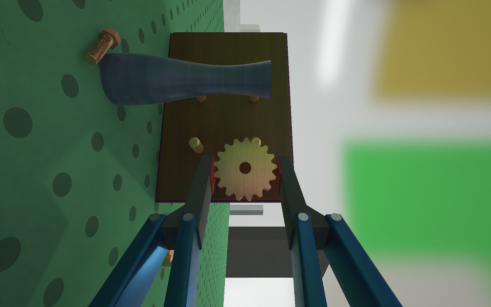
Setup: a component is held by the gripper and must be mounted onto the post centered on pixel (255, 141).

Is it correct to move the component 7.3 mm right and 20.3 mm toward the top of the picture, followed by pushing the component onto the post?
Yes. It's already straight, so go ahead.
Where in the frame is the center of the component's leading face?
(245, 170)
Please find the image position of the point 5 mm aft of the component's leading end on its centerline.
(245, 168)
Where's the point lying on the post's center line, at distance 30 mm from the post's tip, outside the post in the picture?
(257, 126)
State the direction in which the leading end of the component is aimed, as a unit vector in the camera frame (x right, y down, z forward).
[0.01, 0.25, 0.97]
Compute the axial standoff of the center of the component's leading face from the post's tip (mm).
0.3 mm
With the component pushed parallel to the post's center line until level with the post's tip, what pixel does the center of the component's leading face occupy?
(245, 170)
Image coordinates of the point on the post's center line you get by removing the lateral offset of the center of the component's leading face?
(255, 141)
